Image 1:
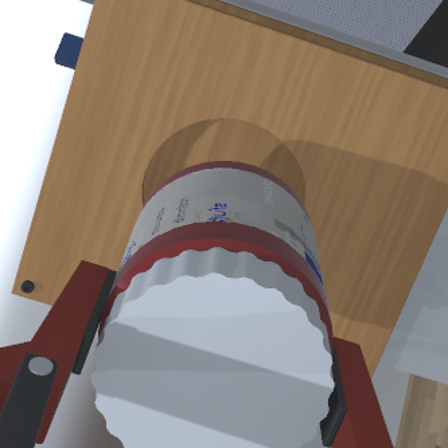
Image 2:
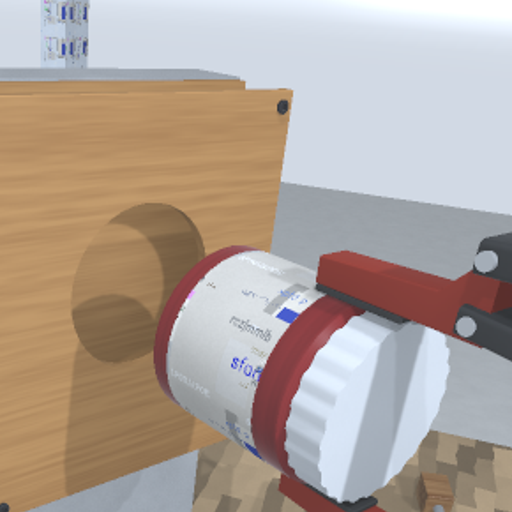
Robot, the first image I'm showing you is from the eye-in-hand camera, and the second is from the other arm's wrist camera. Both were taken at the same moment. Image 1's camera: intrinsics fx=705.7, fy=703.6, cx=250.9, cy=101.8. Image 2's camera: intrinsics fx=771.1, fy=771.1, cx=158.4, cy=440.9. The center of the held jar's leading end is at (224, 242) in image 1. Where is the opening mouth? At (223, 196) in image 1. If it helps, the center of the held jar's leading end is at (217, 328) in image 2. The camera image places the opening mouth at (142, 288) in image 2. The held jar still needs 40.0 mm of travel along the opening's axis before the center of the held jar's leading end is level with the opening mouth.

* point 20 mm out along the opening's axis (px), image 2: (177, 306)
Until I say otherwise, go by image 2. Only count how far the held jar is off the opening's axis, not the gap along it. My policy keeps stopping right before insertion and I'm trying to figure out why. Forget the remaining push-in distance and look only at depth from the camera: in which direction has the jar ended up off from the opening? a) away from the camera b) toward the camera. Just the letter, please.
a
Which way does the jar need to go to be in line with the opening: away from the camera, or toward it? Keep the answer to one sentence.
It needs to go toward the camera.
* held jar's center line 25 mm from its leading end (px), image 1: (221, 282)
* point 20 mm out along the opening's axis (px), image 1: (221, 219)
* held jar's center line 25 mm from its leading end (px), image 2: (271, 356)
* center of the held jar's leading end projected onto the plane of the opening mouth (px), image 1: (228, 194)
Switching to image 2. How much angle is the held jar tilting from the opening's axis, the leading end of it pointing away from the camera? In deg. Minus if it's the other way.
0
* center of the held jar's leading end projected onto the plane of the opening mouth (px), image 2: (145, 291)
